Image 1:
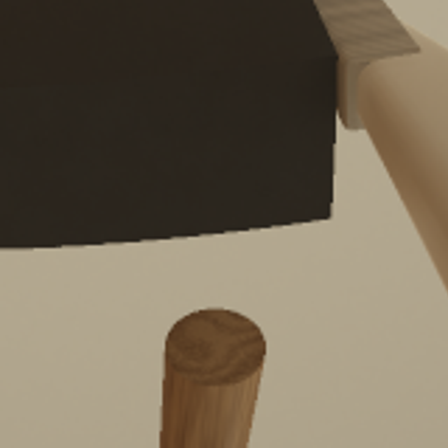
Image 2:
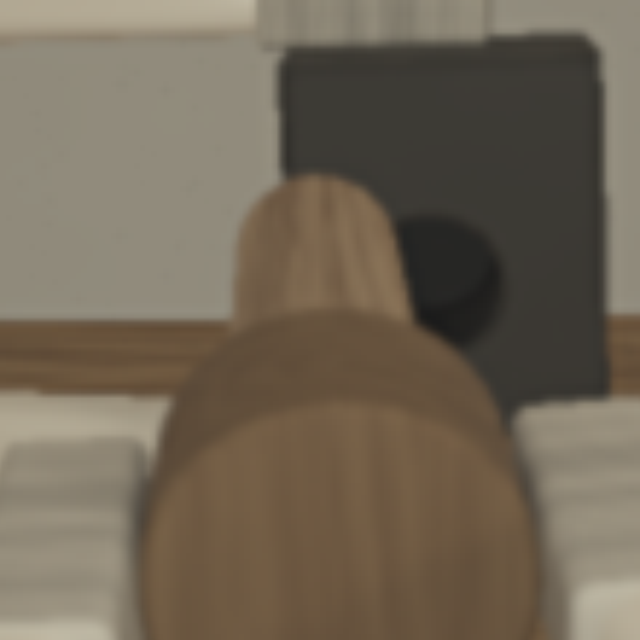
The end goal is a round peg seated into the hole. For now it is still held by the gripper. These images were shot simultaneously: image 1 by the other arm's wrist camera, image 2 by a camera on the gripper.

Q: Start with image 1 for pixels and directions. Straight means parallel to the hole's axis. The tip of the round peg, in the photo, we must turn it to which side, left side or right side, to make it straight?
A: left
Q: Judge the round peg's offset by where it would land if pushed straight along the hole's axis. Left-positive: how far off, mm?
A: -11.1 mm
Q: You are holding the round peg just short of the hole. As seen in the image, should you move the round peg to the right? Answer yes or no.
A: No
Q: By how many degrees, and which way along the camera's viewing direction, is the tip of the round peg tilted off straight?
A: 4° toward the camera
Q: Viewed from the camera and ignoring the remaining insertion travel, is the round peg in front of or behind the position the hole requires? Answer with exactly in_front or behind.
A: in_front
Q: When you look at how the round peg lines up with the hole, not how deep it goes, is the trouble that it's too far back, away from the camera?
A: No
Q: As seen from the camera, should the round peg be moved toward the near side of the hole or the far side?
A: far
